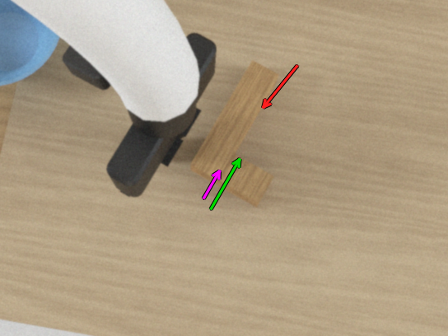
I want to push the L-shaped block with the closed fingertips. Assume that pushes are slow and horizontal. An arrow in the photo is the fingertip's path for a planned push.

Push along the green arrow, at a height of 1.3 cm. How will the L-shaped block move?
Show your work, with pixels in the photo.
The push goes from (211, 208) to (239, 159).
In the photo, it goes mostly up.
The center of mass is at (237, 138).
The push's line passes right of the center of mass.
Pushing up, right of the center of mass, turns it counterclockwise.
Answer: It slides, and turns counterclockwise by about 5° (seen from above).
